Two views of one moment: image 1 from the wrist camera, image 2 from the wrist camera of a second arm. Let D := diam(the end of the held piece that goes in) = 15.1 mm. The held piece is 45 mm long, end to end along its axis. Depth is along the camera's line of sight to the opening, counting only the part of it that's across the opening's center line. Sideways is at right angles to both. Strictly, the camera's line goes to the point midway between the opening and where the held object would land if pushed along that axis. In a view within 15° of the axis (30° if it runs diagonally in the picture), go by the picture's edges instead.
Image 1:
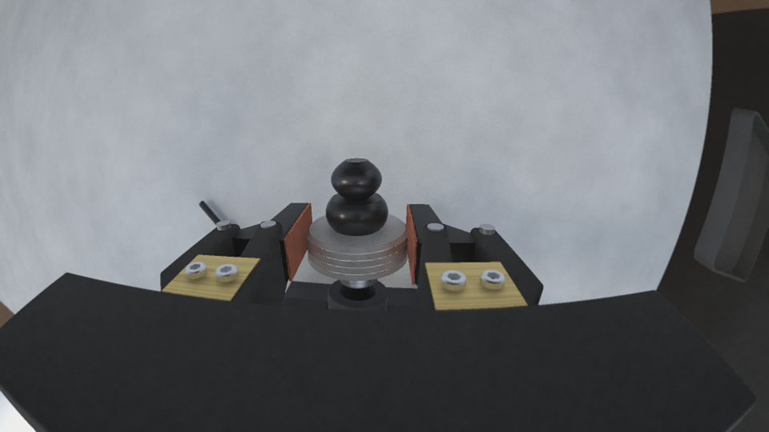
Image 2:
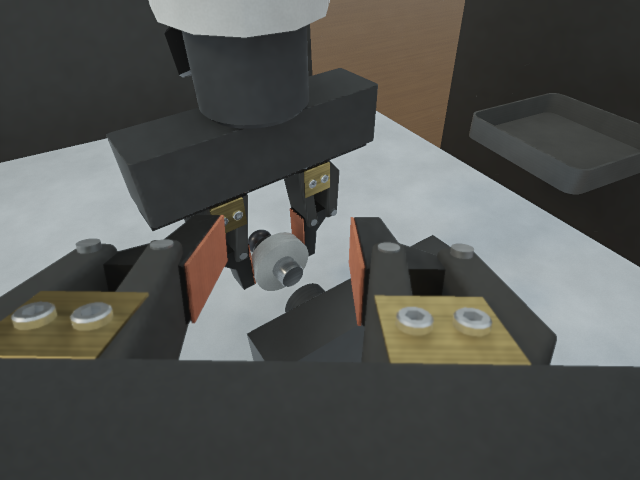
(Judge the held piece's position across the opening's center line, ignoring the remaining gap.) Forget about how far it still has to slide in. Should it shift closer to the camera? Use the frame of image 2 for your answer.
No

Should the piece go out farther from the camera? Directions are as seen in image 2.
Yes

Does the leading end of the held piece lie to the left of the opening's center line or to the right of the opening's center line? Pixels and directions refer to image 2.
right

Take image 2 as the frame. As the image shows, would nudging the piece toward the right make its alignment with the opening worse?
Yes

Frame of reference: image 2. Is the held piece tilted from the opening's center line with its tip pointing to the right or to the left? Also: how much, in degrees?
1° right

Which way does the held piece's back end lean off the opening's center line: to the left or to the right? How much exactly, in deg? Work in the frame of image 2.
1° left

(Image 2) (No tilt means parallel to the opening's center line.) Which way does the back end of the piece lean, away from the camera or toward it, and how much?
Toward the camera, 3 degrees.
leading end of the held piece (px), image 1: (358, 277)
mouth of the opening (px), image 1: (357, 290)
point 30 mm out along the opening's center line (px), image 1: (359, 225)
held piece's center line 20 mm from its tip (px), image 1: (357, 230)
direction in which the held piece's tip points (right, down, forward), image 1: [-0.01, 0.93, 0.37]
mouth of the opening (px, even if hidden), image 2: (303, 300)
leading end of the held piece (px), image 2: (293, 276)
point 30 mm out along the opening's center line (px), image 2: (278, 271)
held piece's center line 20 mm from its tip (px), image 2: (275, 257)
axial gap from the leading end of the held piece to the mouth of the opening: 12 mm
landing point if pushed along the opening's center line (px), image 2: (304, 289)
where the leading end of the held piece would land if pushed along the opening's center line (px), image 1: (358, 303)
